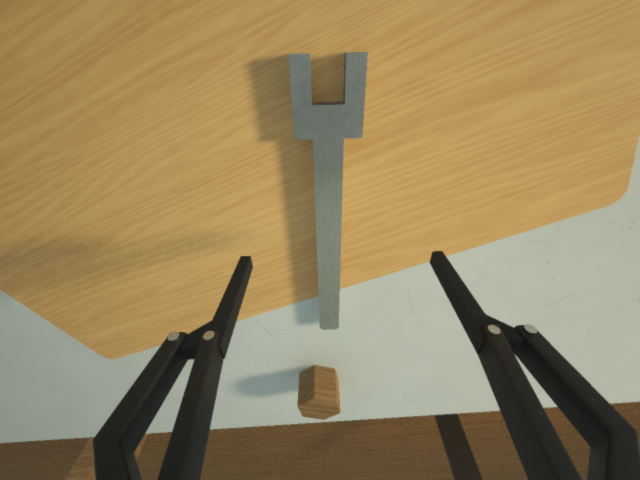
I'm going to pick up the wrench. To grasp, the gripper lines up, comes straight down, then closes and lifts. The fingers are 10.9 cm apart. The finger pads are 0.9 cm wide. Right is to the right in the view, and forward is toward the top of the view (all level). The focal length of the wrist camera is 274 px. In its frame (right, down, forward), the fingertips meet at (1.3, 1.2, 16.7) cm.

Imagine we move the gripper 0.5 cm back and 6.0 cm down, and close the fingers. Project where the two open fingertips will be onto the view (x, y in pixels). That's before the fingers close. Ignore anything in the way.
(268, 219) and (404, 215)

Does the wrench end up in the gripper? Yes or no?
Yes
